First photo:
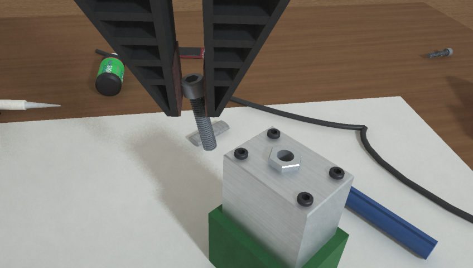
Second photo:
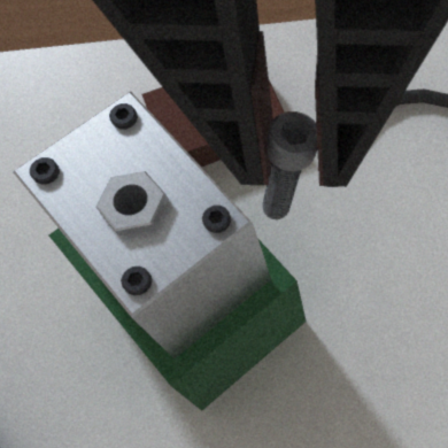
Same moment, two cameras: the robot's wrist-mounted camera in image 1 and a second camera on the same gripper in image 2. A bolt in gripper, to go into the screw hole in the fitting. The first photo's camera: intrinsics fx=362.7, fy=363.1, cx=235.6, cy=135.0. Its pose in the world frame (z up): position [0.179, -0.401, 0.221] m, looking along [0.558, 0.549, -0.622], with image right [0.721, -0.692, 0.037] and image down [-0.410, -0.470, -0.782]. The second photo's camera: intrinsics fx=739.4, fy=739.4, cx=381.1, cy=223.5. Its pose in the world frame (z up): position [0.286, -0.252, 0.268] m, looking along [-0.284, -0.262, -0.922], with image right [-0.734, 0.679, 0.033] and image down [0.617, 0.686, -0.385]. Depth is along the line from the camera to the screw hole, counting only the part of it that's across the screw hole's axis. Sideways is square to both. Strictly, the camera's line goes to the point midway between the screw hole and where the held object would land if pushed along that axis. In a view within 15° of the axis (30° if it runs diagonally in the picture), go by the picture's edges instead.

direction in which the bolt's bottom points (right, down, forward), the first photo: [0.16, 0.77, 0.62]
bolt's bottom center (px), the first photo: [210, 146]
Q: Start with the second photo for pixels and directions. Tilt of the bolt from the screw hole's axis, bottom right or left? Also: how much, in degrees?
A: 10.2 degrees left
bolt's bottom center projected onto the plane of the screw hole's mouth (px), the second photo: [276, 211]
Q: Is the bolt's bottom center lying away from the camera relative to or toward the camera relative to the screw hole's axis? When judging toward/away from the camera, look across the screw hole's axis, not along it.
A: toward
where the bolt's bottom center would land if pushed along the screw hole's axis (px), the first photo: [210, 150]
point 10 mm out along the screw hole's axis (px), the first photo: [288, 137]
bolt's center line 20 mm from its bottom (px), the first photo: [199, 108]
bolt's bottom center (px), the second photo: [275, 207]
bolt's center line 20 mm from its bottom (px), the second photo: [286, 166]
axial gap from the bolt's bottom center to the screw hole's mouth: 2 mm
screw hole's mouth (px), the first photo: [285, 155]
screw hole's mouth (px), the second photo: [130, 199]
